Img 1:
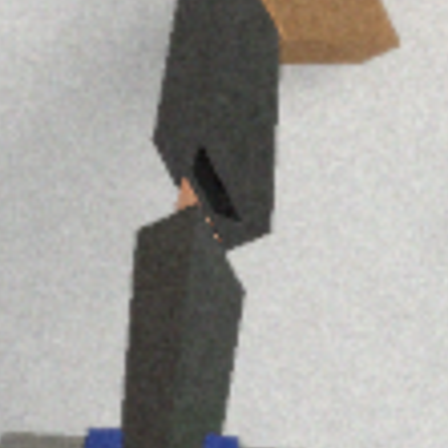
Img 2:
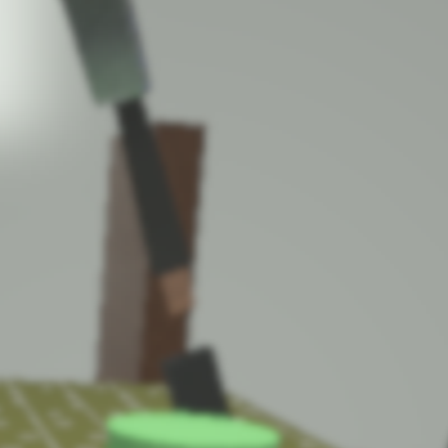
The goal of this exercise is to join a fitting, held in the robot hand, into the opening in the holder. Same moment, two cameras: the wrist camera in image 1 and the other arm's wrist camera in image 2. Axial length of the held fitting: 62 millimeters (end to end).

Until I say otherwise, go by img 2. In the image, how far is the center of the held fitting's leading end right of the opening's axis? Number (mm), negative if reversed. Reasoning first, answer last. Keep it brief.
Tip at [182, 311], opening at [186, 354]
Gap along the axis ≈ 8.3 mm
Pushed straight in, it lands at [193, 351]
Its miss has a component of 7.3 px right
Scale that way ≈ 5.16 px/mm
Offset = 7.3 / 5.16 = 1.4 mm
Final answer: 1.4

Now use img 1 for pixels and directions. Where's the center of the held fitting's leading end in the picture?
[196, 213]

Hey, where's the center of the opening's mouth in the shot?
[212, 187]

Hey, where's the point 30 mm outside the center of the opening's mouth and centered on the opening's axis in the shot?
[192, 372]

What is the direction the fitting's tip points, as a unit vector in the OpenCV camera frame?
[0.11, -0.22, 0.97]

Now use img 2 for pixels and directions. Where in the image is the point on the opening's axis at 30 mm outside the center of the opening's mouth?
[146, 201]

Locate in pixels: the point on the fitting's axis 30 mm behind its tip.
[141, 154]

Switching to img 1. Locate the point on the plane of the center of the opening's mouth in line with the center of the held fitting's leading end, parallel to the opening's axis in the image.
[201, 168]
